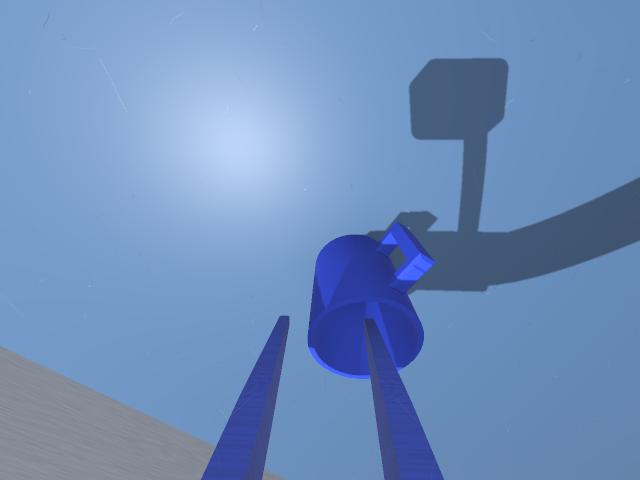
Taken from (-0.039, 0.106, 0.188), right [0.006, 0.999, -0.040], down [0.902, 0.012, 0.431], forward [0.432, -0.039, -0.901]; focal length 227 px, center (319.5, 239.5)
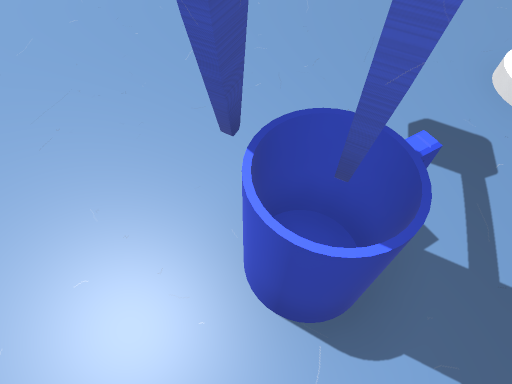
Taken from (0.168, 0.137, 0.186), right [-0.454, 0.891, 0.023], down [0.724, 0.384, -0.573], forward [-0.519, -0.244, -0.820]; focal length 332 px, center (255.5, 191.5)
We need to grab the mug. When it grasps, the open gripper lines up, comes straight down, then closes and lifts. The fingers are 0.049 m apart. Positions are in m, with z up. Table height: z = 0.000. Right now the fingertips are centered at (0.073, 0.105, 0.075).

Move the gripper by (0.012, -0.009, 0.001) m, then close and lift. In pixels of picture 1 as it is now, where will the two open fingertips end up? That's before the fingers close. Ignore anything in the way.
(276, 332) and (348, 334)

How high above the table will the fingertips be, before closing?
0.076 m

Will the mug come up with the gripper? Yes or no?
Yes

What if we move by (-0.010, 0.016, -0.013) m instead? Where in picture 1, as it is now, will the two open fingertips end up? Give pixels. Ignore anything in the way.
(314, 294) and (386, 296)

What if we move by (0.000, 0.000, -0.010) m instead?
(291, 308) and (361, 310)
